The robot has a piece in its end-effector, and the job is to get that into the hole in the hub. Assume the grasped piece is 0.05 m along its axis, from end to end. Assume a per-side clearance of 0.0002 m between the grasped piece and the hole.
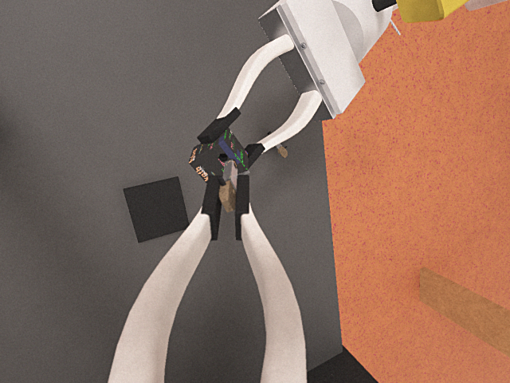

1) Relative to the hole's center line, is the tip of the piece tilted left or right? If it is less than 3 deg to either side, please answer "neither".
neither
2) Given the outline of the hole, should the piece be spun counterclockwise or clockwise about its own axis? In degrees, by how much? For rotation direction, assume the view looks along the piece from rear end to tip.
Can't tell exactly from this view: somewhere between 0 deg and 28 deg counterclockwise. A closer look or another angle would help.
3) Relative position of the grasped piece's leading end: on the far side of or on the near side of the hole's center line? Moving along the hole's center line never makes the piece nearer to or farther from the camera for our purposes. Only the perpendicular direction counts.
Near side
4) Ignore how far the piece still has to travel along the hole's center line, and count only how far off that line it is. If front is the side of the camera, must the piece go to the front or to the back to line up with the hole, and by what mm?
To the back, 3.6 mm.
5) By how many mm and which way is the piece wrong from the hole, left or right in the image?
5.7 mm right
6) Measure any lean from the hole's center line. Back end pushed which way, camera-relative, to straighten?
Away from the camera.
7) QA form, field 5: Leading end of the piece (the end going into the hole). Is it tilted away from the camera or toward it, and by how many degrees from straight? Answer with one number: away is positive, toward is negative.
2°
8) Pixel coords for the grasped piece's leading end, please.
(231, 162)
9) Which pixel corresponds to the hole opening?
(223, 157)
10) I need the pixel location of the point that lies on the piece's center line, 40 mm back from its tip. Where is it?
(228, 195)
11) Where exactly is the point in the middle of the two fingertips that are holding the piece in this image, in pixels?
(229, 188)
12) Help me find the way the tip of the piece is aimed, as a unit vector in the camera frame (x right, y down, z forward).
[-0.03, -0.51, 0.86]
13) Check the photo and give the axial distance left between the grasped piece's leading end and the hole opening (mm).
12.1 mm
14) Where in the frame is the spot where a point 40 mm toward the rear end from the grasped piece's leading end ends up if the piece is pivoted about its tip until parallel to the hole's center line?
(228, 198)
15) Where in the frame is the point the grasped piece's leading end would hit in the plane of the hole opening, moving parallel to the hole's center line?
(232, 154)
